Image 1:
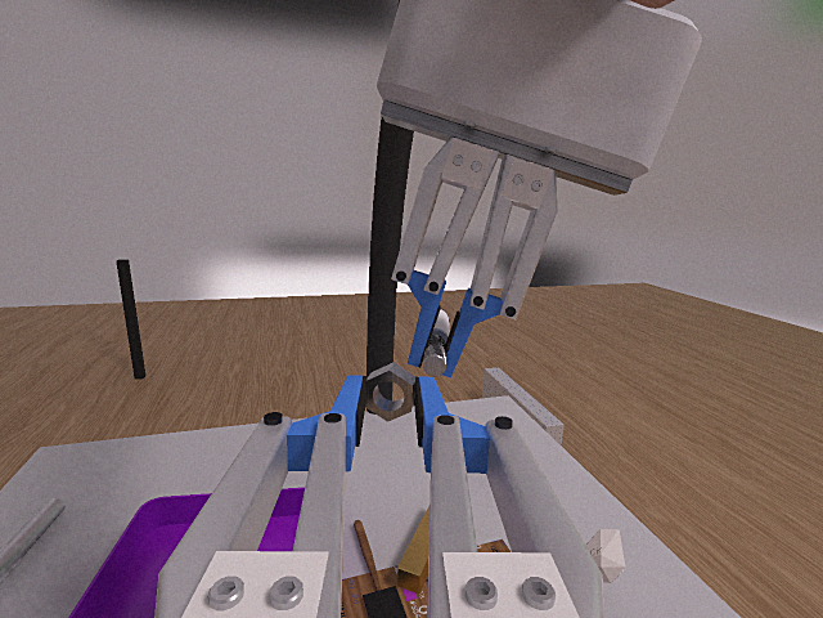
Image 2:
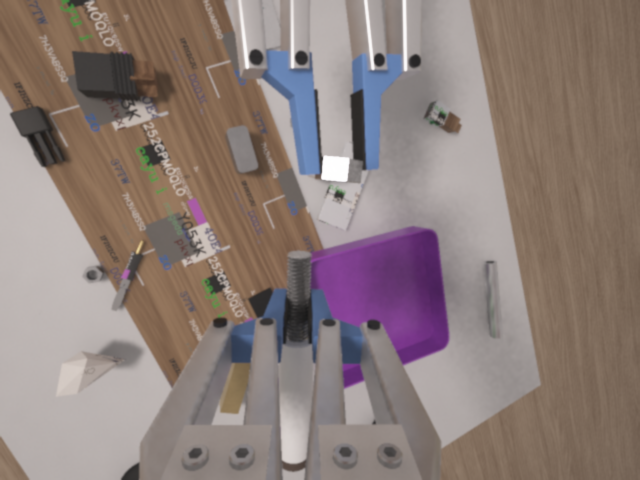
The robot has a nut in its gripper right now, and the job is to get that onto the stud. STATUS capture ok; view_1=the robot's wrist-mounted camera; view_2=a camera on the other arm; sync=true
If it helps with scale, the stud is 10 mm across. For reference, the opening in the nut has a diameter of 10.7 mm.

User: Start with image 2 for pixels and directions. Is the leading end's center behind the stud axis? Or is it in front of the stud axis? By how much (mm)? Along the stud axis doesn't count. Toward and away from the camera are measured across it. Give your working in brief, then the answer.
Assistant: Image 2: leading end at [337, 181], stud at [299, 253]
Image 1: leading end at [392, 386], stud at [434, 366]
Let g be the gap along the axis, d the offset away from image 2's camera, and s the offset to the right in image 2
s ≈ 13.9 mm
In image 2 it looks 29.0 mm out along the axis: 0.96 g + 0.27 d - 0.01 s = 29.0
In image 1 it looks 7.9 mm out along the axis: 0.3 g + 0.9 d - 0.31 s = 7.9
Solving: g = 29.3 mm, d = 3.8 mm
Final answer: Behind, 3.8 mm

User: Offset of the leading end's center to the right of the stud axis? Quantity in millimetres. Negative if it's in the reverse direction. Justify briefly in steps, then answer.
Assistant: Leading end at [337, 181], stud at [299, 253]
Gap along the axis ≈ 29.2 mm
Pushed straight on, it lands at [333, 252]
Its miss has a component of 33.9 px to the right
Scale that way ≈ 2.44 px/mm
Offset = 33.9 / 2.44 = 13.9 mm
Final answer: 13.9

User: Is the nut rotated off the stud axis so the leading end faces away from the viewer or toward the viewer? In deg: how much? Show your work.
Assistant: If it were straight, the nut would be seen about 87° from end-on
It's seen about 90° from end-on
Its back end leans 90 - 87 = 3° away from the viewer, so its leading end points toward the viewer
Final answer: Toward, 3°

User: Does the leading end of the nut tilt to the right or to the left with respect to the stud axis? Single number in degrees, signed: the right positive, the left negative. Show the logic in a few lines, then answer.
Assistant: Leading end at [337, 181]
10 mm back along its center line: [339, 155]
If it were straight, that would be at [338, 155]
The difference has a component of 1.4 px to the right
At about 2.57 px/mm, that's 1.4 / 2.57 = 0.5 mm
Its back end leans asin(0.5 / 10) = 3° that way, so its leading end points to the left
Final answer: -3
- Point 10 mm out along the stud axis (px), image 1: [434, 374]
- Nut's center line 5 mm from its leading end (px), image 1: [390, 392]
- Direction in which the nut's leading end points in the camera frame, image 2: [-0.10, 0.98, 0.17]
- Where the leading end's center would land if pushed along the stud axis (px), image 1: [400, 362]
